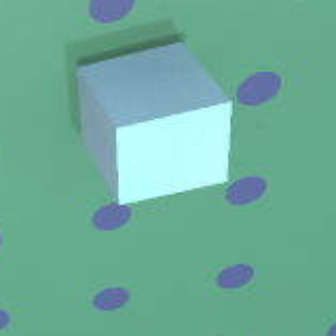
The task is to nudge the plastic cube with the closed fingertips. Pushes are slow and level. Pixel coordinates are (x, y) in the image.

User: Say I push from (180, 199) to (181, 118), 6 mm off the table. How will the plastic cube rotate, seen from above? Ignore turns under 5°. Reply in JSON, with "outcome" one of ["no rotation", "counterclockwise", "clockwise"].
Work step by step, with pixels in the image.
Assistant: In the image, it goes mostly up.
The center of mass is at (150, 123). Projected to the push's height, it's at (139, 108).
The push's line passes right of the center of mass.
Pushing up, right of the center of mass, turns it counterclockwise.
Answer: {"outcome": "counterclockwise"}
